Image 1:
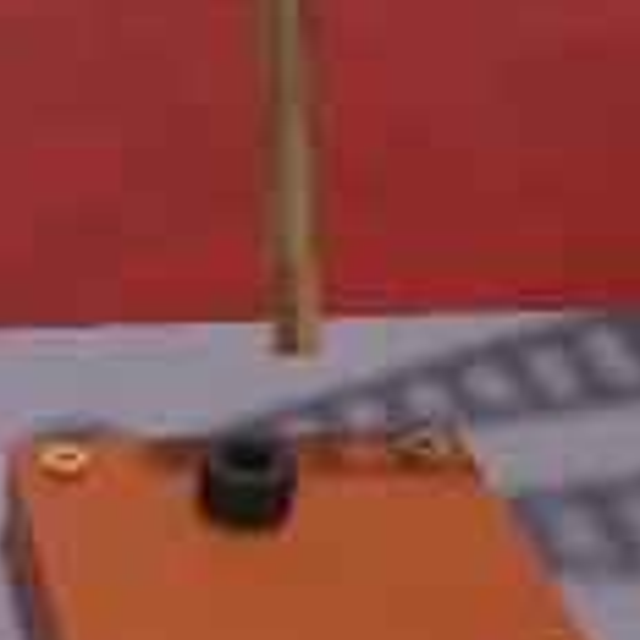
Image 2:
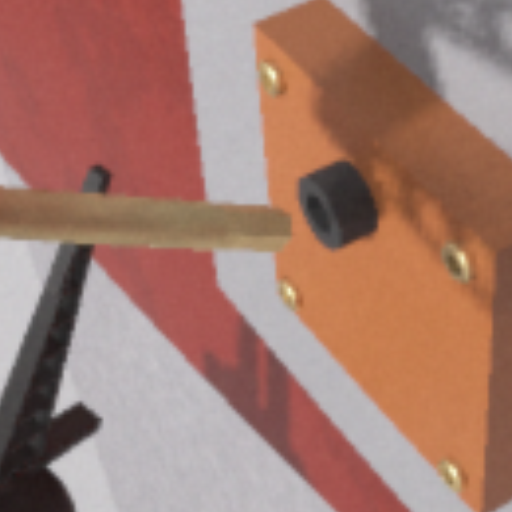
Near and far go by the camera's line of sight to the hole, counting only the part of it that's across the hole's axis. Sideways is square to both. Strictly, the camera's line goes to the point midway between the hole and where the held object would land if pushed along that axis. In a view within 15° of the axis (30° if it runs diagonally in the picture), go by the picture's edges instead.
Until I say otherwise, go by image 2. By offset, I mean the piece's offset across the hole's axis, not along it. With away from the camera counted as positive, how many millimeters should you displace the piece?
9.2 mm

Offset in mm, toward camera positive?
9.2 mm

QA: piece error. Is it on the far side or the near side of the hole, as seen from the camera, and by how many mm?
Near side, 9.2 mm

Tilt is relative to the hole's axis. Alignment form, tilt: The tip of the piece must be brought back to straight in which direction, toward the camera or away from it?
The tip must be brought back 23° toward the camera.

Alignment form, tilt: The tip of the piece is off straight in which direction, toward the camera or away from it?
The tip is off straight by 23° away from the camera.

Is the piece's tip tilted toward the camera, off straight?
No.

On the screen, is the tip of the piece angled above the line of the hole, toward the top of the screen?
No
